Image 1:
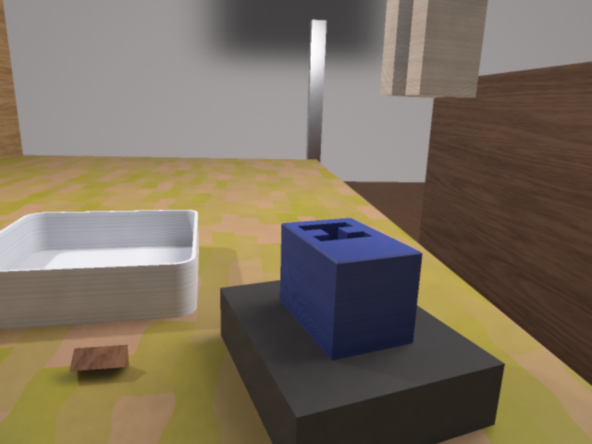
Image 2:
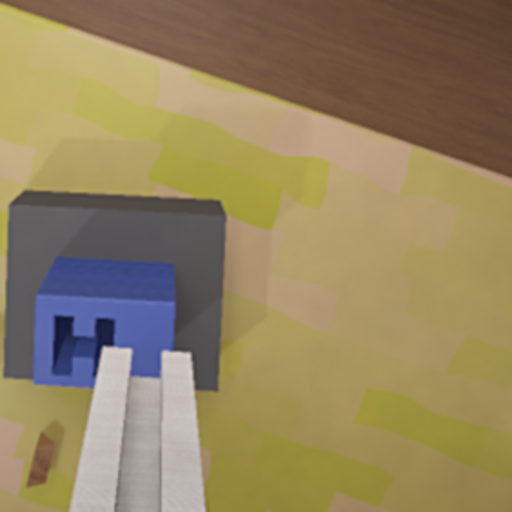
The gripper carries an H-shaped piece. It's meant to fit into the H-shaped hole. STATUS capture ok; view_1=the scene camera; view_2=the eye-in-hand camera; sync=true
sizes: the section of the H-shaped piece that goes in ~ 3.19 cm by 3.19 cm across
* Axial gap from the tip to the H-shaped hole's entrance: 74.8 mm
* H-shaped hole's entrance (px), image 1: (333, 231)
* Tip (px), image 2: (144, 392)

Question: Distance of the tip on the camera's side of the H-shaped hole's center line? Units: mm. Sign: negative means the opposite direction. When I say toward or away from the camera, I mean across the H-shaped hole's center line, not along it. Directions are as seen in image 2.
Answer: 33.0

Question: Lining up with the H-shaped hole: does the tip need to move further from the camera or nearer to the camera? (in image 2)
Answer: Further
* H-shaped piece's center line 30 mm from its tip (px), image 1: (432, 29)
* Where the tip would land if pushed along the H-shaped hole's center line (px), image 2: (149, 296)
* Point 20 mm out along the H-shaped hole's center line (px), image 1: (335, 196)
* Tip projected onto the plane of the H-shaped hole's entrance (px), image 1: (411, 243)
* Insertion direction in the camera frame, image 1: [-0.03, 0.97, 0.25]
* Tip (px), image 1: (425, 96)
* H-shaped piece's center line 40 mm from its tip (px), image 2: (139, 484)
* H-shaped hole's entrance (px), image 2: (83, 347)

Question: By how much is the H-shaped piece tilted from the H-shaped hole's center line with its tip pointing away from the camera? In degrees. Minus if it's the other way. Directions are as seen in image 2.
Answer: 0

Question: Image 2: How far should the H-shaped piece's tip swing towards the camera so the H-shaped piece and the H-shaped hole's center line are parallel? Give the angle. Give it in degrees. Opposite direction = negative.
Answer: 0
